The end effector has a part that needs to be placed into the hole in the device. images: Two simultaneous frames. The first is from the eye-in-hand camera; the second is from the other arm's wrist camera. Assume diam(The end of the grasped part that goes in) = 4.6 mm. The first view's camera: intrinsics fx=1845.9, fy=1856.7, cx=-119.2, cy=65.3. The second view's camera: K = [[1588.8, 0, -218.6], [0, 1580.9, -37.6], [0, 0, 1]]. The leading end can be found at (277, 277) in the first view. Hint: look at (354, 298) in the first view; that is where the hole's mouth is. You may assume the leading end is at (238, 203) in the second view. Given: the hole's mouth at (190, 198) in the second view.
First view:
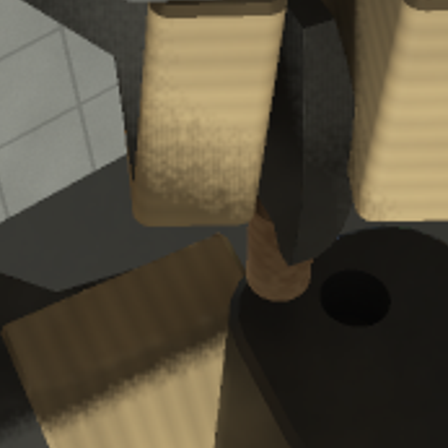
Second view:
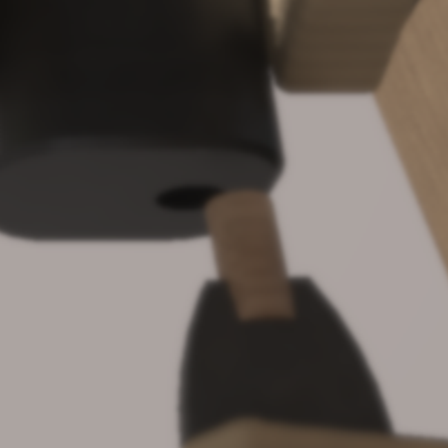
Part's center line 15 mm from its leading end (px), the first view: (285, 139)
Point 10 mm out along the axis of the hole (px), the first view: (371, 213)
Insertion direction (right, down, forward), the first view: [0.07, 0.68, 0.73]
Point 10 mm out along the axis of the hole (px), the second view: (207, 331)
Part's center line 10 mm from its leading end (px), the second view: (266, 343)
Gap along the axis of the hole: 3 mm
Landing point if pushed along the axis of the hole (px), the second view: (233, 168)
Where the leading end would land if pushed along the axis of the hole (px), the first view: (275, 298)

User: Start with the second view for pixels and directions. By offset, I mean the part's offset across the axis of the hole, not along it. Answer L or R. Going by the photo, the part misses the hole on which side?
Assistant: R

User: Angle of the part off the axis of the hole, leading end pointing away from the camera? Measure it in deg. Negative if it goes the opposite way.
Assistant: 1

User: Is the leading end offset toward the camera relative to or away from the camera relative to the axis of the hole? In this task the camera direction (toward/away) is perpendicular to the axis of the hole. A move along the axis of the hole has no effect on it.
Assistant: Toward

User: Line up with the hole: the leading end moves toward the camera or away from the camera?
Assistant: Away

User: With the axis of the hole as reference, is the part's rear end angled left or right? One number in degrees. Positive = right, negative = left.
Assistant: 3

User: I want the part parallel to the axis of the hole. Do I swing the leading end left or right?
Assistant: Right

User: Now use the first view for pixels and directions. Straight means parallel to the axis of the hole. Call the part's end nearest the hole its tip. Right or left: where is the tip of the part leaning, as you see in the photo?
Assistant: right

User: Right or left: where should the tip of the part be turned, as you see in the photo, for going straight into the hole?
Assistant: left
